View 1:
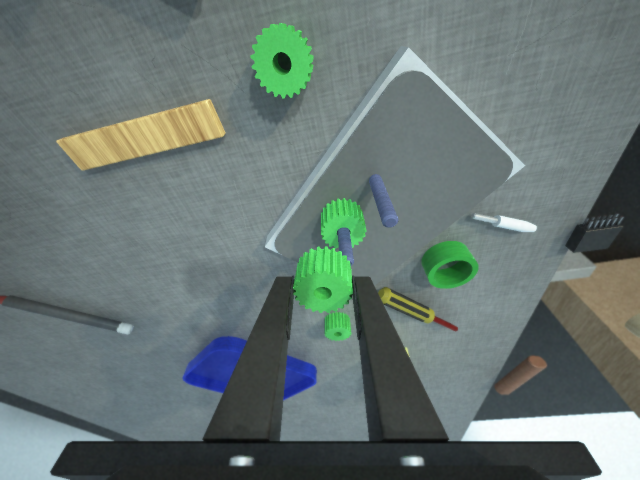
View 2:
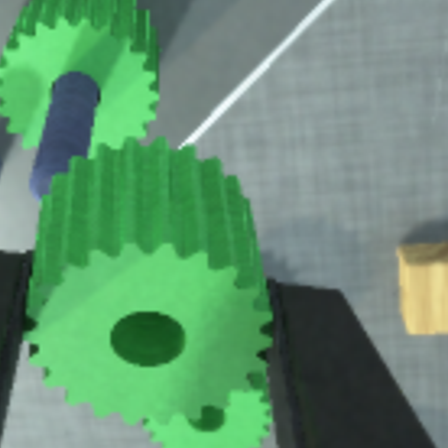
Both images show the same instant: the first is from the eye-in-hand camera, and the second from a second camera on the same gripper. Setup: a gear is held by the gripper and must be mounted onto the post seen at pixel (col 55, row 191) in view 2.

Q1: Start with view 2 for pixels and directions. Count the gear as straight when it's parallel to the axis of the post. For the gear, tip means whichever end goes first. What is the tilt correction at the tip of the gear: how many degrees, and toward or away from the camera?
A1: 5° away from the camera
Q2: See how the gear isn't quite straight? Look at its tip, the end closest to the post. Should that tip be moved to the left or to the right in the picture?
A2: Right
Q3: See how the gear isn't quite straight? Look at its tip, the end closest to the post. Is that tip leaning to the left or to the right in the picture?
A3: Left
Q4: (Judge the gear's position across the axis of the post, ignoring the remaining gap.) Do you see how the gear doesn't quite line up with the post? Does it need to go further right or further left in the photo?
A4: It needs to go further left.
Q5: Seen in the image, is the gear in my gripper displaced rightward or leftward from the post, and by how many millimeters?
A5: Rightward, 11.2 mm
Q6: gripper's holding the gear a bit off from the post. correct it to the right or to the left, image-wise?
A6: to the left
